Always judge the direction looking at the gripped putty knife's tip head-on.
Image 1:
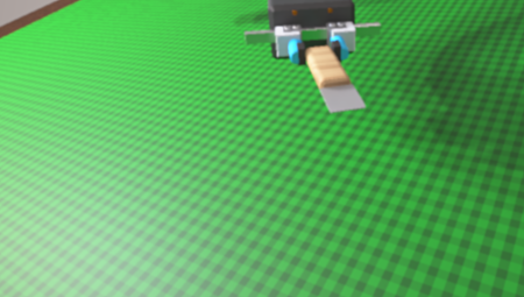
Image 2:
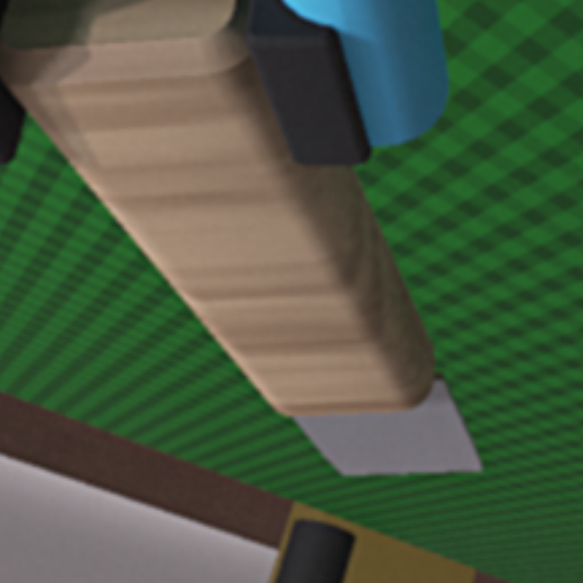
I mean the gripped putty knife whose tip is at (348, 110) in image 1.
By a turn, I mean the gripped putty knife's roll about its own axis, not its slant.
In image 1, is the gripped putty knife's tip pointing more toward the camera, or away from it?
Toward
